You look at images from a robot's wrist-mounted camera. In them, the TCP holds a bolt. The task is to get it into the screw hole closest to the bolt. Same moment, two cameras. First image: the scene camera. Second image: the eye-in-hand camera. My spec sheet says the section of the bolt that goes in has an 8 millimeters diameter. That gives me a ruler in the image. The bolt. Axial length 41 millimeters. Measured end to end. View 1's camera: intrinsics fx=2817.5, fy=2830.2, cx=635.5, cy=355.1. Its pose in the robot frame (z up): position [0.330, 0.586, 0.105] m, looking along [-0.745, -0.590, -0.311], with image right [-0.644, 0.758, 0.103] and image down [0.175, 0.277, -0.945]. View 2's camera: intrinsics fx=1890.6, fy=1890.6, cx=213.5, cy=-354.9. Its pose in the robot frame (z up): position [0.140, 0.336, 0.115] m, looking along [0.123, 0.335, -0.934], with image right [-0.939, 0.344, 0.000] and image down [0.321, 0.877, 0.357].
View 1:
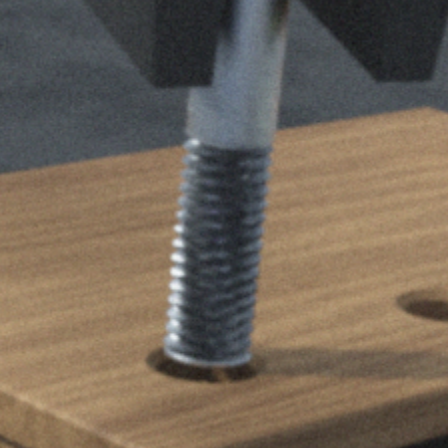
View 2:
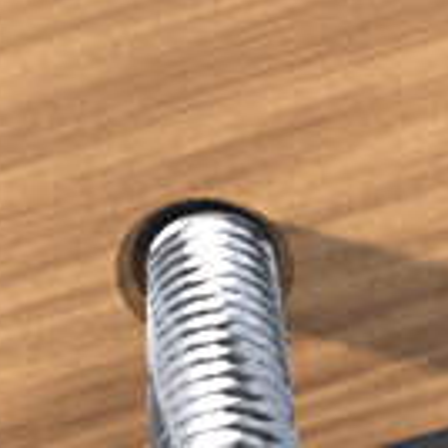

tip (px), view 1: [206, 355]
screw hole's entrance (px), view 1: [206, 362]
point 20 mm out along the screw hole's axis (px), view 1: [219, 146]
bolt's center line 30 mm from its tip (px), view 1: [241, 27]
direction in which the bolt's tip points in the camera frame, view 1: [-0.15, 0.95, 0.29]
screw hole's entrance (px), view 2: [204, 271]
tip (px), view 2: [210, 262]
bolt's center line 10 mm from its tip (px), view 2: [219, 381]
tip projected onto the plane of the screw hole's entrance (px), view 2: [210, 258]
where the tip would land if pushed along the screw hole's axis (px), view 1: [206, 359]
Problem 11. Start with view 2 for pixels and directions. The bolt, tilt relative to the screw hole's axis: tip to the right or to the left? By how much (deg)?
left, 3°
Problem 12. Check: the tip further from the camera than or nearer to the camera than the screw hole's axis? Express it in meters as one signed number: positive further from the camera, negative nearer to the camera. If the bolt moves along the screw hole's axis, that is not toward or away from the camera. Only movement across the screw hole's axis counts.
-0.0009
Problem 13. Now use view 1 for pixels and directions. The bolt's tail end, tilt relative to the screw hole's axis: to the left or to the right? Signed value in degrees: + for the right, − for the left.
3
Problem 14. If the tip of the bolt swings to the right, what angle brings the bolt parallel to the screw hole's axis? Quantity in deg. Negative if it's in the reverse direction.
3
